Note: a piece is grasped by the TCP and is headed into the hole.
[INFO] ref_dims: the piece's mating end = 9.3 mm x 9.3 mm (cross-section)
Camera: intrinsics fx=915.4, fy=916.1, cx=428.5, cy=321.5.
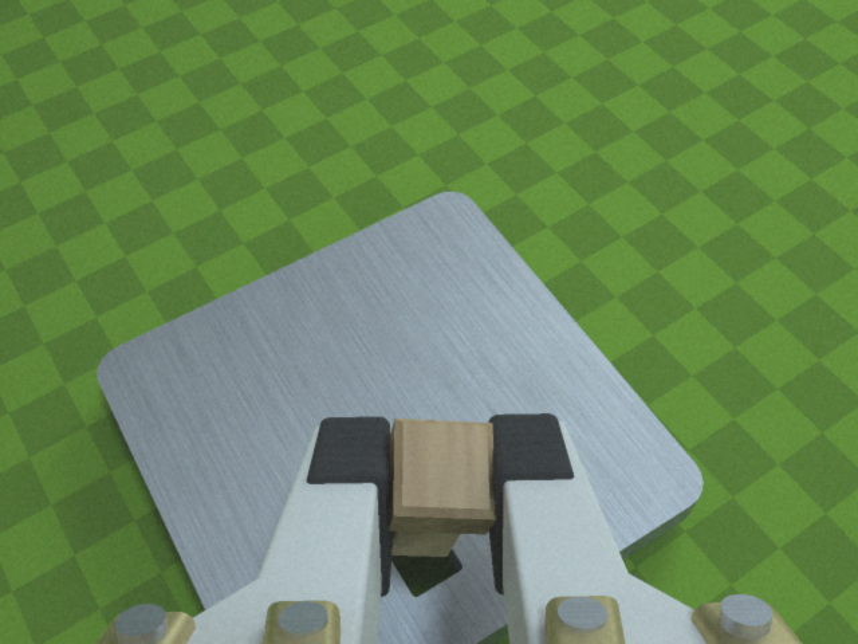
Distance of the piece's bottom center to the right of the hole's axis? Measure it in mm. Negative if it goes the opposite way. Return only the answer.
-1

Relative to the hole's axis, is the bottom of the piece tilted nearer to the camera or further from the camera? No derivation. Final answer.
further

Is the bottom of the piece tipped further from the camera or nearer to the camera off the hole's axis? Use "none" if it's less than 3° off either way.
further

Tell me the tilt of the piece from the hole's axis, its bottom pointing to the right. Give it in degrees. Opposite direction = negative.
-9

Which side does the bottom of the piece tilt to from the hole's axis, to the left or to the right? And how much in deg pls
left, 9°

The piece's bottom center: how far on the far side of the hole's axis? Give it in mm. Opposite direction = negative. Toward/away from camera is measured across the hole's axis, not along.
1

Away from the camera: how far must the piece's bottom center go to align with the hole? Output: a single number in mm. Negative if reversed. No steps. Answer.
-1

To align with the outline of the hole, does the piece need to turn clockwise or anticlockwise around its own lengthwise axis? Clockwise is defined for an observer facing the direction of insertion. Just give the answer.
anticlockwise

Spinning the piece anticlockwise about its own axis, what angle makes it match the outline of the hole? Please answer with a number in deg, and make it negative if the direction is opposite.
31
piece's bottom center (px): (418, 525)
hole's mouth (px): (424, 559)
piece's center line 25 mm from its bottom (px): (443, 471)
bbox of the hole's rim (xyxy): [384, 520, 464, 599]
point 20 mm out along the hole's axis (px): (420, 512)
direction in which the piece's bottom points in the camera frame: [-0.14, 0.48, 0.87]
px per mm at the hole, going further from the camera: 5.9
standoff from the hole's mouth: 13 mm
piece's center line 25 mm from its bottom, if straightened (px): (412, 454)
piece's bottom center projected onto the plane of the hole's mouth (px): (420, 554)
